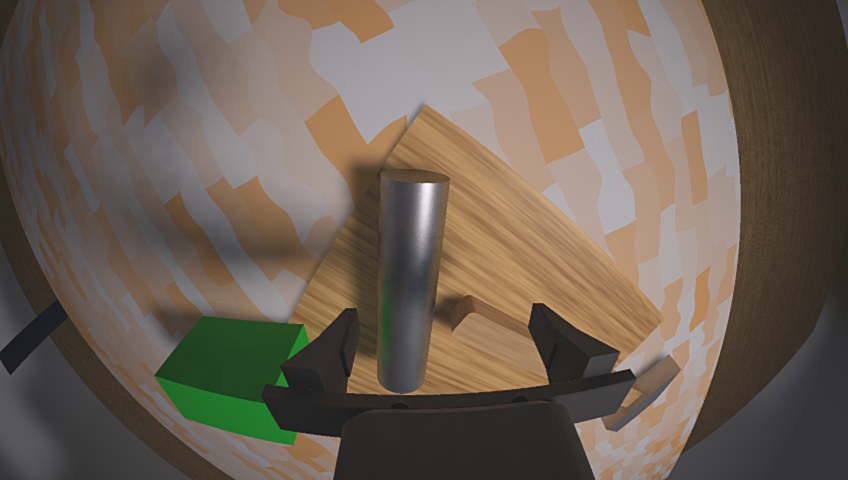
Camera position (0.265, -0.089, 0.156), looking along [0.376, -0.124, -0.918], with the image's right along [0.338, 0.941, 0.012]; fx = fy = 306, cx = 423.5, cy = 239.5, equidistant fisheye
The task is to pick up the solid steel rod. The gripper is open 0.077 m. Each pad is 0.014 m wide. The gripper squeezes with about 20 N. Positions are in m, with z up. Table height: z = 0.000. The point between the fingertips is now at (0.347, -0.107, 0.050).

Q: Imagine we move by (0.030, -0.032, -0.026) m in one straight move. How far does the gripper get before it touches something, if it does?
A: All the way
